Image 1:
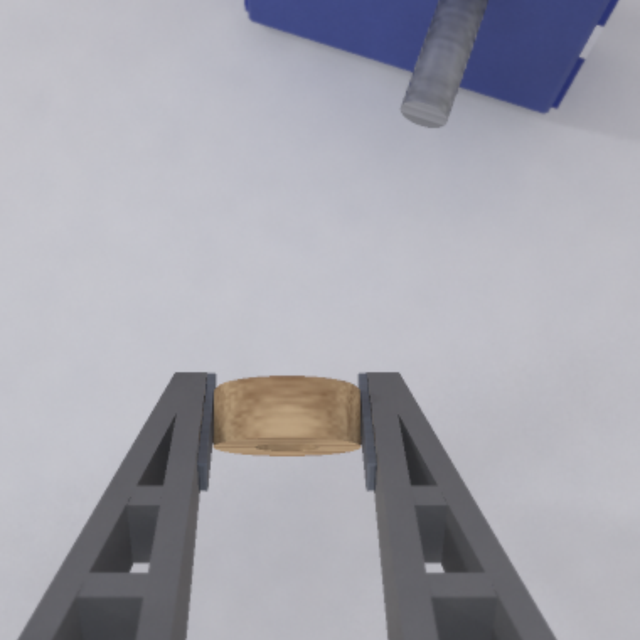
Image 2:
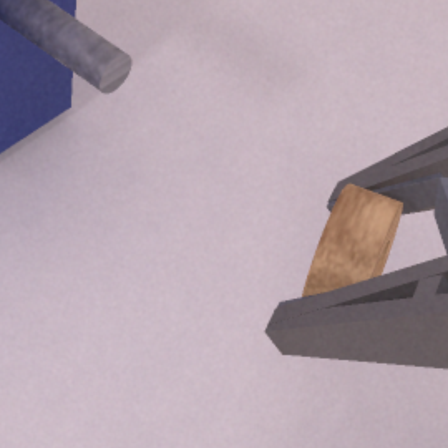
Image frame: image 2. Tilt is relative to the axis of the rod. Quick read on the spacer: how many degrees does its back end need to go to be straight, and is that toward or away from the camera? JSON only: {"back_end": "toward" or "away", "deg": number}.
{"back_end": "toward", "deg": 13}
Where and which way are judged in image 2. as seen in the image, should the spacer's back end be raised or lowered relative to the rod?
it should be lowered.
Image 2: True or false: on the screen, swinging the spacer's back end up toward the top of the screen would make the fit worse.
True
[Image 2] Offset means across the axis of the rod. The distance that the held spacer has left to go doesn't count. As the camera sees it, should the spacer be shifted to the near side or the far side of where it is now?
the far side
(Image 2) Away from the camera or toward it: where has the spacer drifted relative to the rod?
Toward it
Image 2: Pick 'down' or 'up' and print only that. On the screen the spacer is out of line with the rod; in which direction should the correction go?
up
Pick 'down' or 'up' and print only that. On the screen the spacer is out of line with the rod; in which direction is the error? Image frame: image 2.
down
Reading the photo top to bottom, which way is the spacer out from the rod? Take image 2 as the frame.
Toward the bottom
